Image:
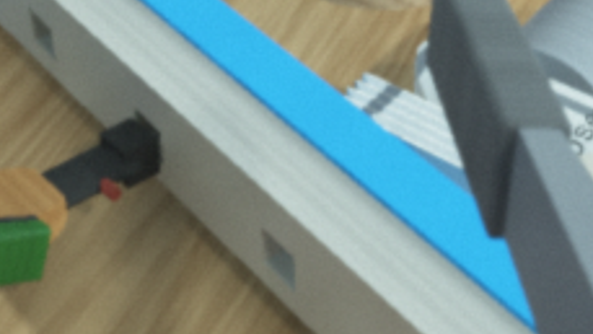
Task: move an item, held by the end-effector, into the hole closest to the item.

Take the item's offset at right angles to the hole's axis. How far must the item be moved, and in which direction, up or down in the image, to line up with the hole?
1 mm up

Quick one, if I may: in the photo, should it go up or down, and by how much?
Up, 1 mm
